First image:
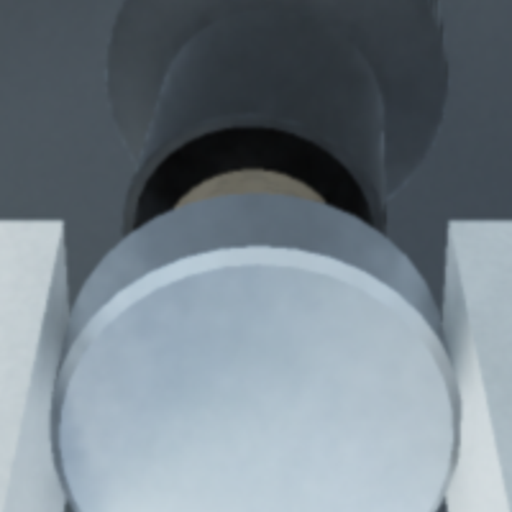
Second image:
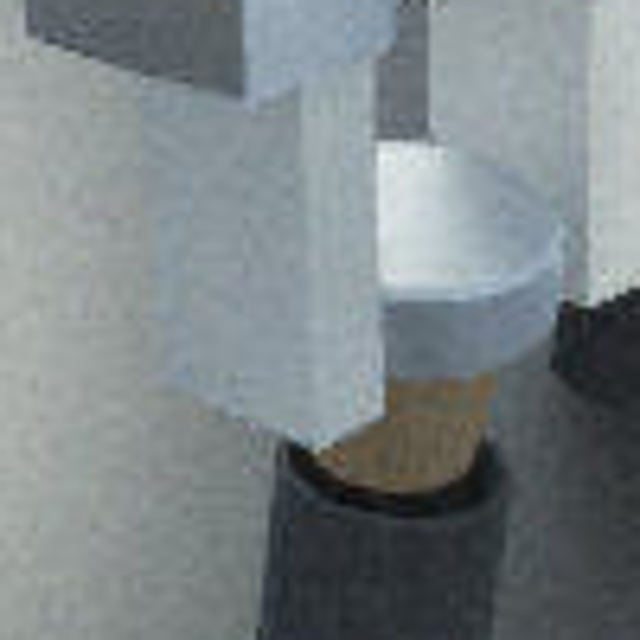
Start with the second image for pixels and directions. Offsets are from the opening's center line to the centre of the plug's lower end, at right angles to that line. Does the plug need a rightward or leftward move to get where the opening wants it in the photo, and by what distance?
Rightward, 0.8 mm

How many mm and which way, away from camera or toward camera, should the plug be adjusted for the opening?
0.7 mm toward the camera.

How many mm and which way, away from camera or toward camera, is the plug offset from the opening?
0.7 mm away from the camera.

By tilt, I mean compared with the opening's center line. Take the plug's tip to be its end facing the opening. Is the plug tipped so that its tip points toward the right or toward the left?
Its tip points toward the right.

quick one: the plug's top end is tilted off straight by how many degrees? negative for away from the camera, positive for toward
+5°

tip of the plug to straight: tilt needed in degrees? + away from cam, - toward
-5°
